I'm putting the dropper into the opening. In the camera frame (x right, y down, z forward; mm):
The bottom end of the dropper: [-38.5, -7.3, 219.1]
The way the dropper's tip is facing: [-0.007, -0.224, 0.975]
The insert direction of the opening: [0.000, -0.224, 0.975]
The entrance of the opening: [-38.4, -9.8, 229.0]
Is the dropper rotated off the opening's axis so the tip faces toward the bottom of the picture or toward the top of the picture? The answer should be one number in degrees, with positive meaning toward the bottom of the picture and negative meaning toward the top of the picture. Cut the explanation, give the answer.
0
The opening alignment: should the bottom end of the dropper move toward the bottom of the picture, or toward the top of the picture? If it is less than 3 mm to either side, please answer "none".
none
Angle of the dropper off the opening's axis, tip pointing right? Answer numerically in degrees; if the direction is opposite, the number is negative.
0
